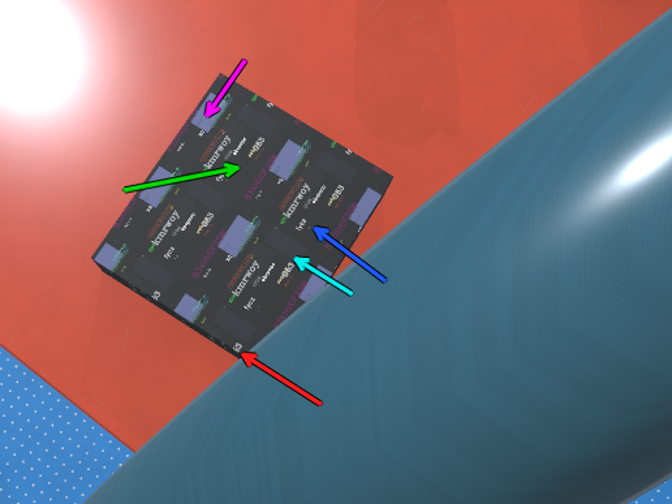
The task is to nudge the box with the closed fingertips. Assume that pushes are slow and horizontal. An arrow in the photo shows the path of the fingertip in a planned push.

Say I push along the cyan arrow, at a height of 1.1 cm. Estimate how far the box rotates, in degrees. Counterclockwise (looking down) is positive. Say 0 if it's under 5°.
0
